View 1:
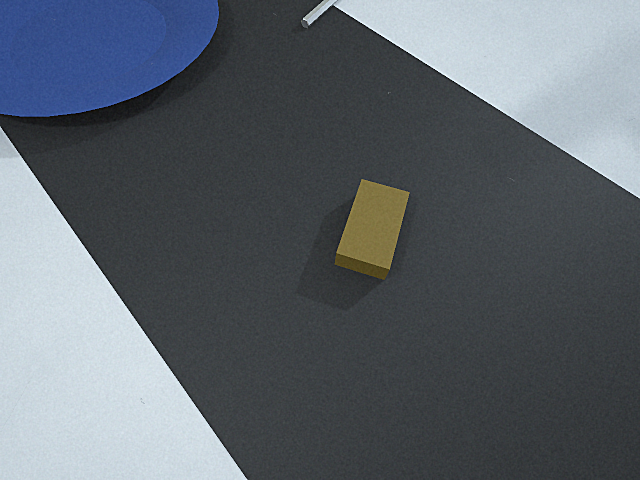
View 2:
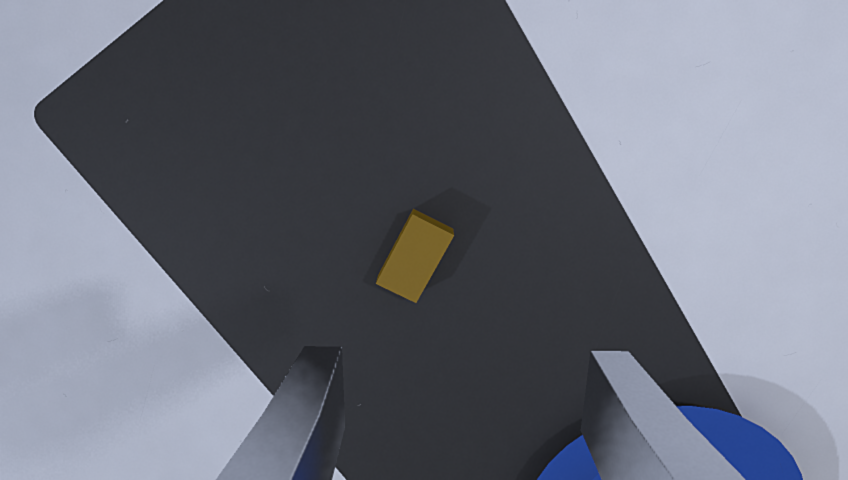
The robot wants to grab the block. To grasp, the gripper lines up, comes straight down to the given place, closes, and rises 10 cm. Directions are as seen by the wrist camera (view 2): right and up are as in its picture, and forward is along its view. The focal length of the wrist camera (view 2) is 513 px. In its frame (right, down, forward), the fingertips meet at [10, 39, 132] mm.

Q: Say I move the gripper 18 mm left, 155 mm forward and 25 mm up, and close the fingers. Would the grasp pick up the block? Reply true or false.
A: true
